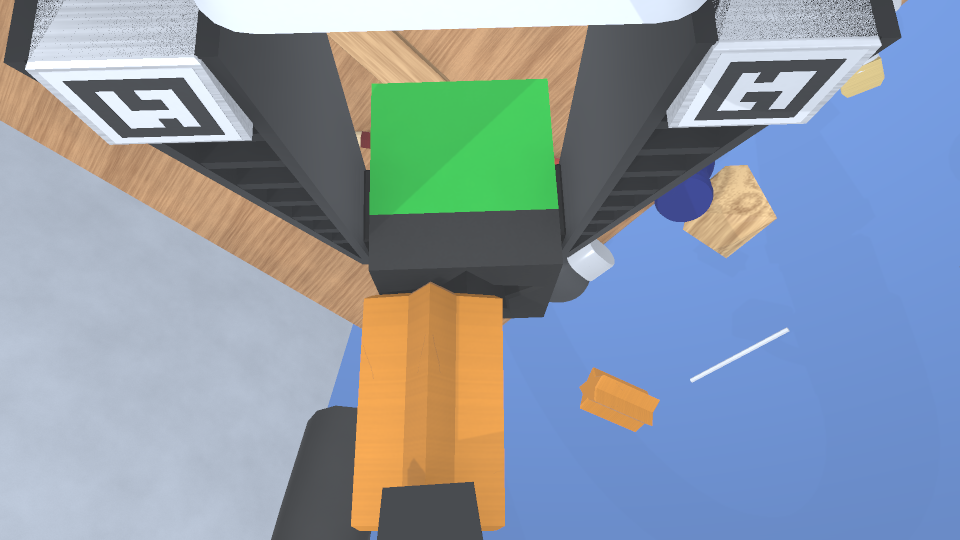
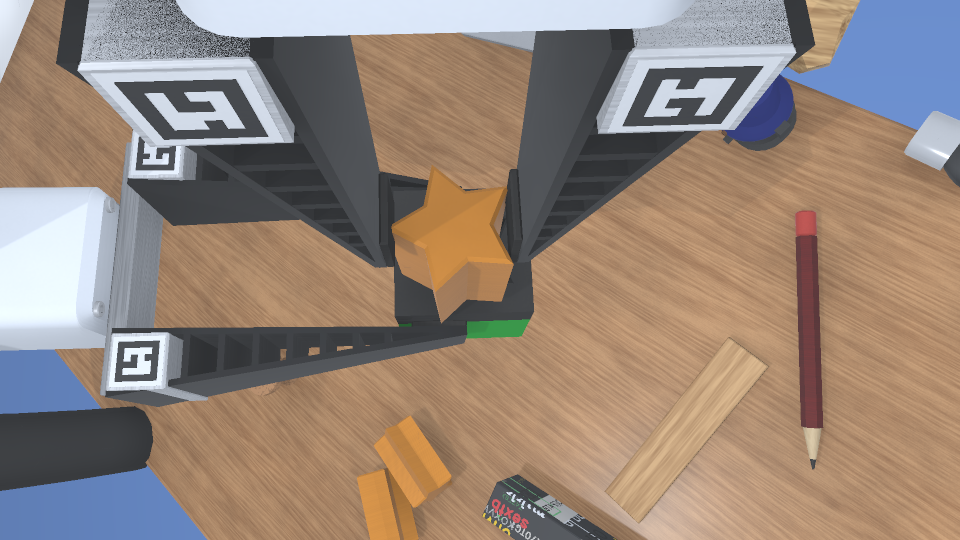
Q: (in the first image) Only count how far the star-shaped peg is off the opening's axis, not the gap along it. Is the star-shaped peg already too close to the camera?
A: Yes

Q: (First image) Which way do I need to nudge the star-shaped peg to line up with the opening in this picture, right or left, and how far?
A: Right, 8.1 mm

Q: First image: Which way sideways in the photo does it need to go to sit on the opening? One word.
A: right

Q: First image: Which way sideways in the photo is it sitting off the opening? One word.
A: left

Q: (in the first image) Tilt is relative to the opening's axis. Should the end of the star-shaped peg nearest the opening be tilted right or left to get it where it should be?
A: left

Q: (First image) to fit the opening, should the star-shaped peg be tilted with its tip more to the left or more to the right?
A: left
